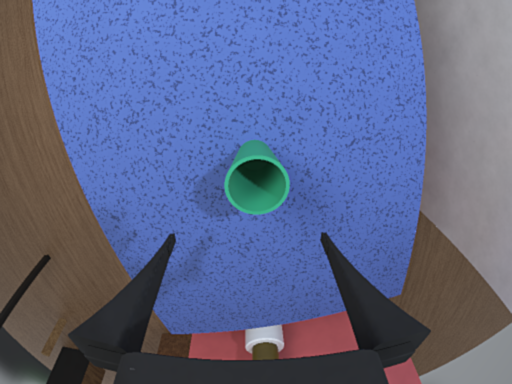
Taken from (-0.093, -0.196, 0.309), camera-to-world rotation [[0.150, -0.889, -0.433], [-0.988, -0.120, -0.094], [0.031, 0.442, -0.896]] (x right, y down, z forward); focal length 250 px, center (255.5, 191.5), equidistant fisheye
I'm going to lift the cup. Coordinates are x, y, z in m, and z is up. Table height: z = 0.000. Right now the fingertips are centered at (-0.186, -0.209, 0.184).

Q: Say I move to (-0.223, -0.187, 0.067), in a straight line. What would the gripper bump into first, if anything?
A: The cup

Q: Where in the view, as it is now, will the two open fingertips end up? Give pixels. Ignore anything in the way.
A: (182, 198) and (265, 197)

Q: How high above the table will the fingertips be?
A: 0.067 m
